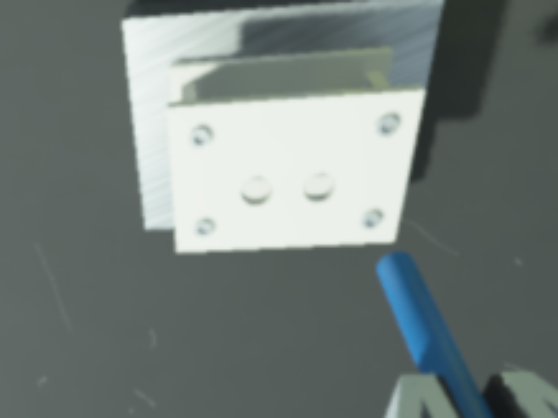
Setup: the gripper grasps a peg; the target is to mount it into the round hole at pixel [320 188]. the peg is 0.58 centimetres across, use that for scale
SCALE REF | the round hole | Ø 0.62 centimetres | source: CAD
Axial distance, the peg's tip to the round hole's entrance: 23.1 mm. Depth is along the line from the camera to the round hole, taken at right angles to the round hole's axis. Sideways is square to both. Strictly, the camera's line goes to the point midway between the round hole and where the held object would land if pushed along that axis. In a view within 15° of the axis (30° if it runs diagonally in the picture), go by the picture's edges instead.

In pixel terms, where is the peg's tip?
(395, 265)
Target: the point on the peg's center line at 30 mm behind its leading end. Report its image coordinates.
(460, 407)
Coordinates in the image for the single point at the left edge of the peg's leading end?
(377, 272)
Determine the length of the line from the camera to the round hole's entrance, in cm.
12.4 cm
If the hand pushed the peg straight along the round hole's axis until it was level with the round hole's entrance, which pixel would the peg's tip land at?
(365, 196)
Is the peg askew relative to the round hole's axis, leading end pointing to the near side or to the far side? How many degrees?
near side, 3°
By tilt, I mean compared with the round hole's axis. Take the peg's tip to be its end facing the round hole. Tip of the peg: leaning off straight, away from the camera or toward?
Toward
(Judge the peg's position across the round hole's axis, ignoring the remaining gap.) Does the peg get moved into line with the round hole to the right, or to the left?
left
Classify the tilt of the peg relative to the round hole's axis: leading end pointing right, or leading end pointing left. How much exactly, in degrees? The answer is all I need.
left, 1°
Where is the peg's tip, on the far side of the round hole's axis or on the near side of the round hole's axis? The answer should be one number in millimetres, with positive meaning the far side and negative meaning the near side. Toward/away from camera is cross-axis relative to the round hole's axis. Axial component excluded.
5.7
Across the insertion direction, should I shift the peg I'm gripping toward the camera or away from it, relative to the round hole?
I should shift it toward the camera.
